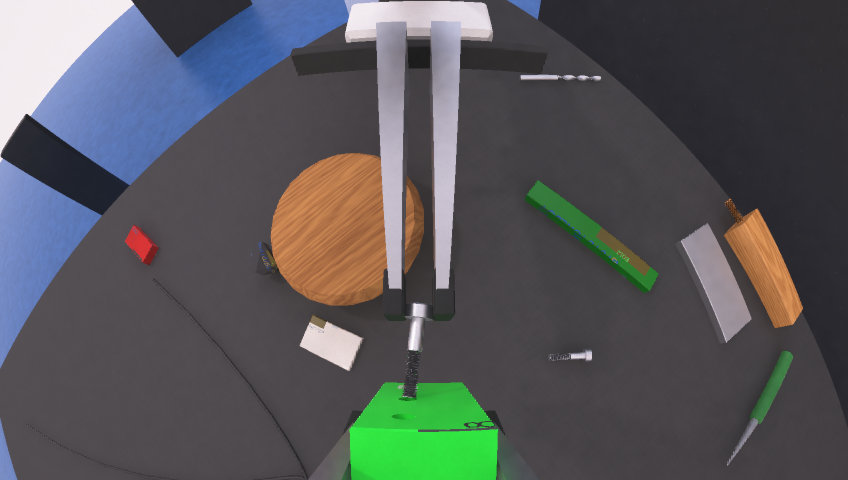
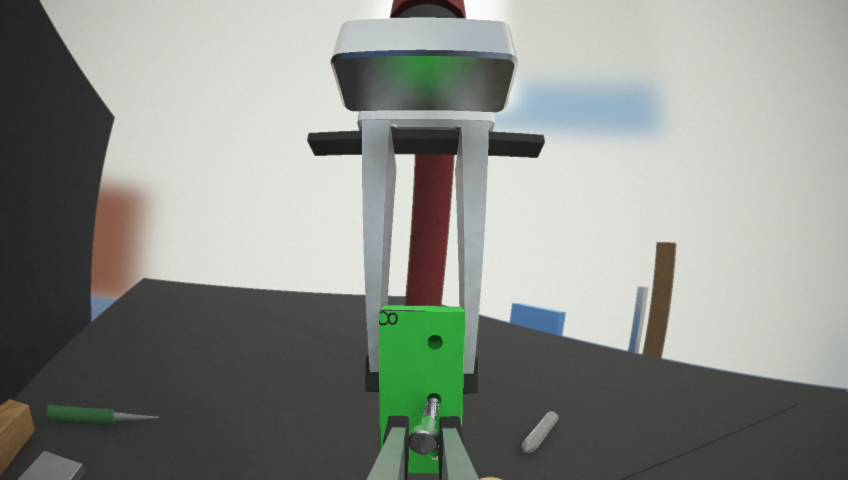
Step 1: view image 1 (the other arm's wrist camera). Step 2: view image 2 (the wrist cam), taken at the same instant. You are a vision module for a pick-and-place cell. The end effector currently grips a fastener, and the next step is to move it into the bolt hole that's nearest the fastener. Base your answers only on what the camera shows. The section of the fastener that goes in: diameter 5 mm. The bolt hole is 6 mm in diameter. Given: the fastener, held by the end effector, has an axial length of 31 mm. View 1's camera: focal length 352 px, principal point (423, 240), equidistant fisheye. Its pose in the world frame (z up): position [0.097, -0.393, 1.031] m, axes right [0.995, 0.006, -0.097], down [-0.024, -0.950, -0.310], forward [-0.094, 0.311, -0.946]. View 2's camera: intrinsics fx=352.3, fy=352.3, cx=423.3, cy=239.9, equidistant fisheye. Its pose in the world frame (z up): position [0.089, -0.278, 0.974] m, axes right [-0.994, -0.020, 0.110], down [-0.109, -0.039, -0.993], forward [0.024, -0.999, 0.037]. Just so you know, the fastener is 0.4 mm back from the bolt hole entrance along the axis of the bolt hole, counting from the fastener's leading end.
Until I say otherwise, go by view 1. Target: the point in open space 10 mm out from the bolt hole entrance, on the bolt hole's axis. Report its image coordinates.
(407, 368)

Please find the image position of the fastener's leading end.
(409, 397)

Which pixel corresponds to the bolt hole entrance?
(407, 398)

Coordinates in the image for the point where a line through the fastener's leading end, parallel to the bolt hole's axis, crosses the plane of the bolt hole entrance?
(409, 398)

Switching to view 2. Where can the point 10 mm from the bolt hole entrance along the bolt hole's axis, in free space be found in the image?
(434, 409)

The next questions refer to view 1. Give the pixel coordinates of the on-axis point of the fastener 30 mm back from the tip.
(419, 306)

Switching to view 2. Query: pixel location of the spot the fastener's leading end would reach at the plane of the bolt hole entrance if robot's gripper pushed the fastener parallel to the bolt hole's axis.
(432, 402)

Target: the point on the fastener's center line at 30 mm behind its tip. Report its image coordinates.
(423, 442)

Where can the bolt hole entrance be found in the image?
(434, 399)

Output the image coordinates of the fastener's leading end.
(432, 403)

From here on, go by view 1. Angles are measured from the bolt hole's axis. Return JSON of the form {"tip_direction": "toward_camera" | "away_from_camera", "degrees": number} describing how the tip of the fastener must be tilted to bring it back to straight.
{"tip_direction": "away_from_camera", "degrees": 5}

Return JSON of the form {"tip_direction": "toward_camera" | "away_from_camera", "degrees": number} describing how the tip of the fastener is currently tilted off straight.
{"tip_direction": "toward_camera", "degrees": 5}

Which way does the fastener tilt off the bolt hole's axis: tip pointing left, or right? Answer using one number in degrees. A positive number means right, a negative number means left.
-7

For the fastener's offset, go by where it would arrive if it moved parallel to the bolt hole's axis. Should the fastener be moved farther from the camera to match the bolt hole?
No

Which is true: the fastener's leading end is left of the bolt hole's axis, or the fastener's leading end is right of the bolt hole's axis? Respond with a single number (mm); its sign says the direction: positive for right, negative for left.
0.5

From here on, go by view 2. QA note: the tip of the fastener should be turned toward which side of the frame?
Left

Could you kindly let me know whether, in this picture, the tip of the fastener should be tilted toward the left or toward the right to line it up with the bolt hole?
The tip should be tilted toward the left.
